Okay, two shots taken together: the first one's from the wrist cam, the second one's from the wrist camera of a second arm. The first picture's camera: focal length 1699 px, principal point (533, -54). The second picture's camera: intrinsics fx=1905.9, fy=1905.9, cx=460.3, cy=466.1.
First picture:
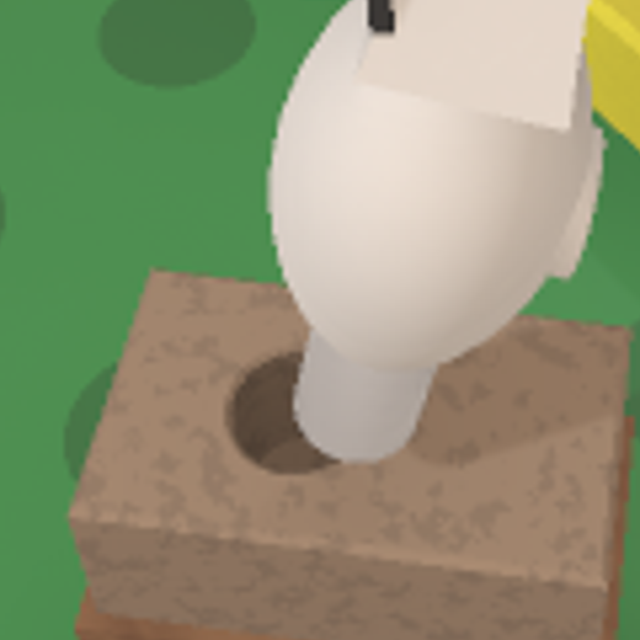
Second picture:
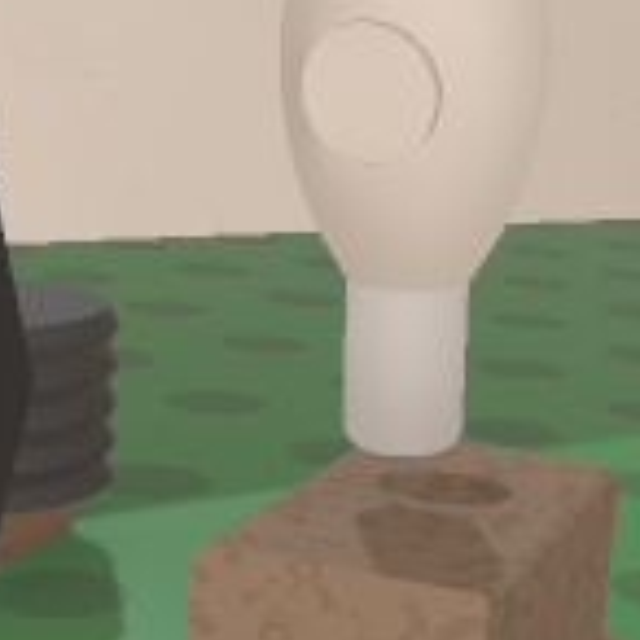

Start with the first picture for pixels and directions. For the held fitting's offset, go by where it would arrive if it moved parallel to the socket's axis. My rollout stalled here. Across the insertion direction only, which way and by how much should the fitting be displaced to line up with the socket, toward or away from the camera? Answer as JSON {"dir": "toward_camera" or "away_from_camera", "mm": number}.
{"dir": "away_from_camera", "mm": 3.6}

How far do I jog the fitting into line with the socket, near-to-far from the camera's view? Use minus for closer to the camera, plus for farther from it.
+3.6 mm

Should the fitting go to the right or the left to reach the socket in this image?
The left

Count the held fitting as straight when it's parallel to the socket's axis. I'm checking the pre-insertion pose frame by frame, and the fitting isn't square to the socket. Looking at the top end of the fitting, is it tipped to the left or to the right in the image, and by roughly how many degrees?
To the right, about 11°

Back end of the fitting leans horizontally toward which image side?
Right

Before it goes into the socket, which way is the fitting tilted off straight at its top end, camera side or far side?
Camera side
